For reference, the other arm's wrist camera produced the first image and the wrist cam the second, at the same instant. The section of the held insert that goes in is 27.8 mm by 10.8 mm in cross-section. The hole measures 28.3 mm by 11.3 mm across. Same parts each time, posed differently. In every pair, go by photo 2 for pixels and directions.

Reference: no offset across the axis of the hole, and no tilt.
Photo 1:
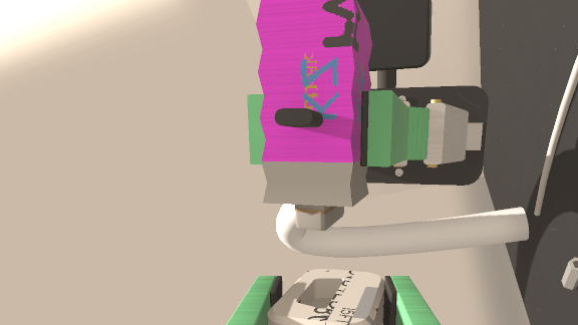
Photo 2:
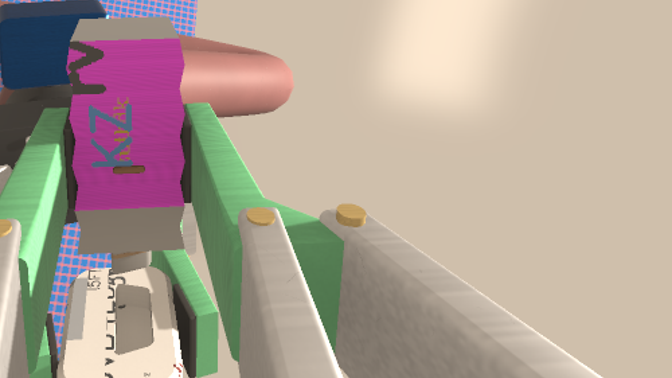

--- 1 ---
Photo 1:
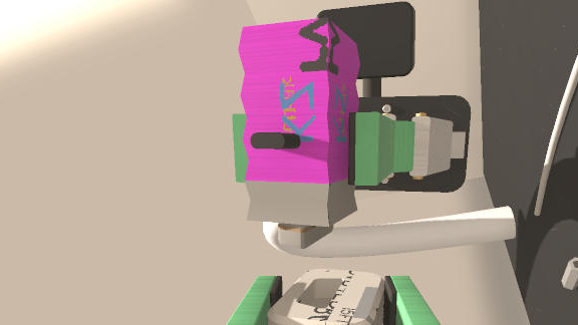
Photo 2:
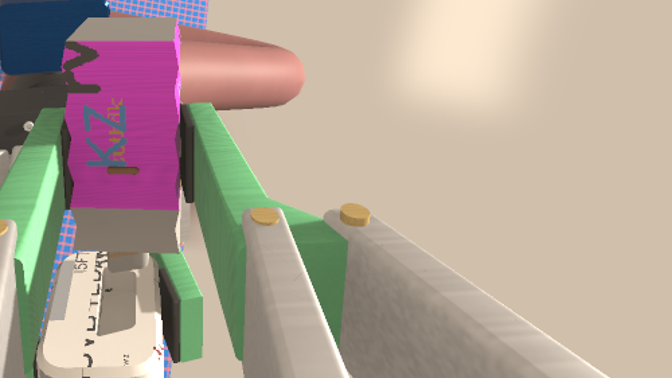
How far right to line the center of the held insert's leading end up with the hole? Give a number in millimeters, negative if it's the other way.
-5
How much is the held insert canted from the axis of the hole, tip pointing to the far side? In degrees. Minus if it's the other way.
0
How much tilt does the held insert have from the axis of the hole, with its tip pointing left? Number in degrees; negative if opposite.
0
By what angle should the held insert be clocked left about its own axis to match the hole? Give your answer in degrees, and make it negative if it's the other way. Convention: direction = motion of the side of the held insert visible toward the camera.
-5
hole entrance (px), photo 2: [117, 298]
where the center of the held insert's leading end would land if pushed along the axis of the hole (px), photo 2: [134, 297]
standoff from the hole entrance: 19 mm

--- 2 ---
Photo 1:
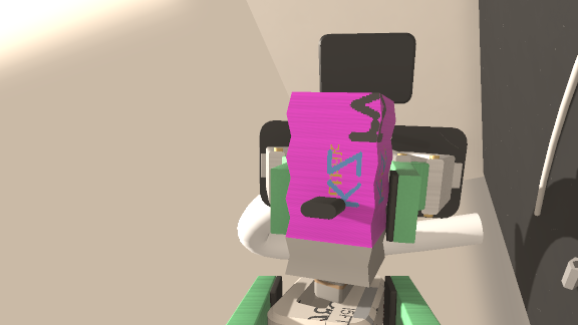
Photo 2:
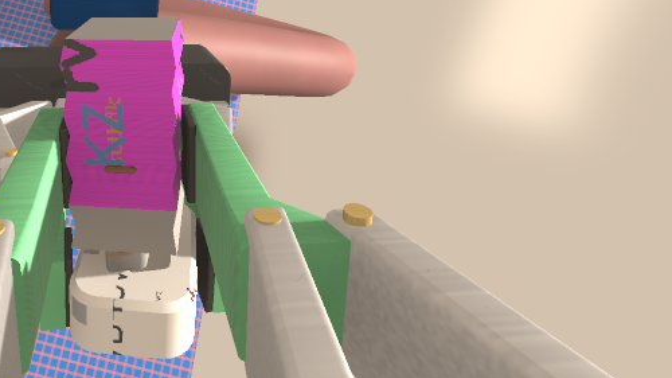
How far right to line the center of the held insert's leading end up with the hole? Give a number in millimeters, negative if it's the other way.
6
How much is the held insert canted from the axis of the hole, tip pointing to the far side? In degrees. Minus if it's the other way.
-2
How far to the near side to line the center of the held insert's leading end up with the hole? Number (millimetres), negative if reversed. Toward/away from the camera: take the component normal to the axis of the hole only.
-3
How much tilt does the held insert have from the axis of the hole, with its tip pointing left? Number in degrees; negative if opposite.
-2
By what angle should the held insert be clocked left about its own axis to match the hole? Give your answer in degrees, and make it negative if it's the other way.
-3
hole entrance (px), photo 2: [152, 240]
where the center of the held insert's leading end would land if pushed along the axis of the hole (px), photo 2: [133, 245]
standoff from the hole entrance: 1 mm

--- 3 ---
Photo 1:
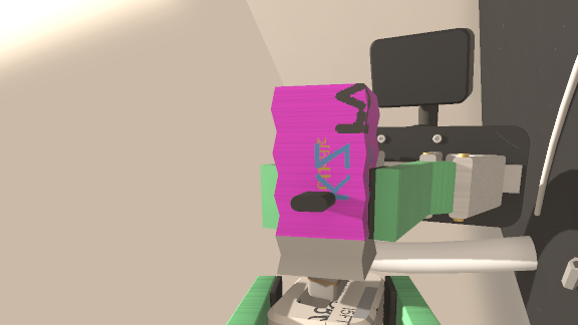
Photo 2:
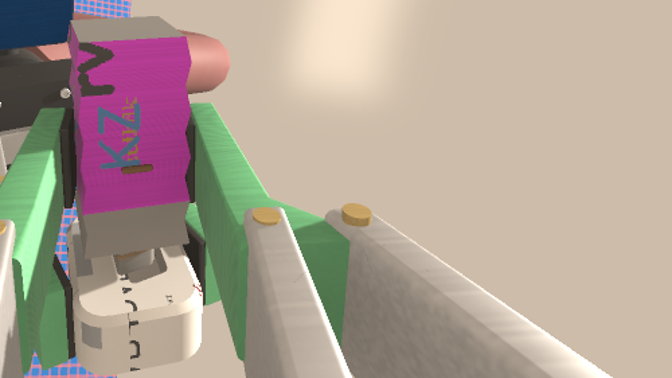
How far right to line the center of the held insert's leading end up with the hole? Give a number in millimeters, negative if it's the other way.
4
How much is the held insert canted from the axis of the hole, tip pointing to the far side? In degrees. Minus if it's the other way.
0
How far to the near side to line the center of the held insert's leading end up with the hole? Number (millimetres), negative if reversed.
-1
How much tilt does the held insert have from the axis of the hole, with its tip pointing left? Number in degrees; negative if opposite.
0
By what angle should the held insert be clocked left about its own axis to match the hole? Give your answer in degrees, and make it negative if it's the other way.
1
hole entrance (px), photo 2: [140, 248]
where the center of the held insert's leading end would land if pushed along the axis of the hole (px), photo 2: [128, 250]
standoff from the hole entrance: 3 mm

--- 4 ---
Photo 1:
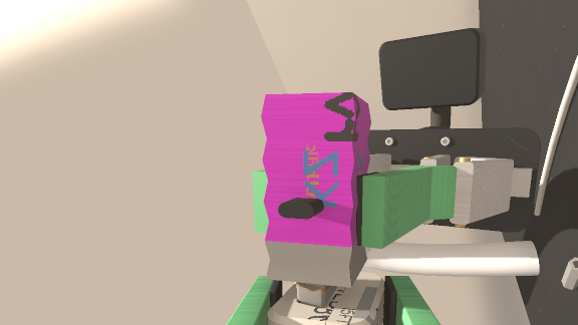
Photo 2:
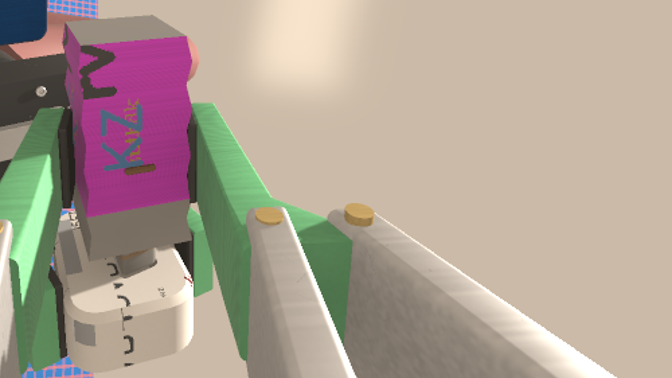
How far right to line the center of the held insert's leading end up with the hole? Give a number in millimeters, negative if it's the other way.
0
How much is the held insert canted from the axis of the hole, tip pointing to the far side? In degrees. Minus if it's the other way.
1
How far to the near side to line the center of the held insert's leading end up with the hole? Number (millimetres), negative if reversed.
0
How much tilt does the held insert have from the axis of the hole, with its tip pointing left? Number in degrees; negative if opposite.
0
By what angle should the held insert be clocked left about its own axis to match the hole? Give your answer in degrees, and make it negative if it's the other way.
0
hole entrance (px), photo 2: [128, 243]
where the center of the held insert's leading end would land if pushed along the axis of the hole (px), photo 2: [128, 243]
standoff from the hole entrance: 0 mm
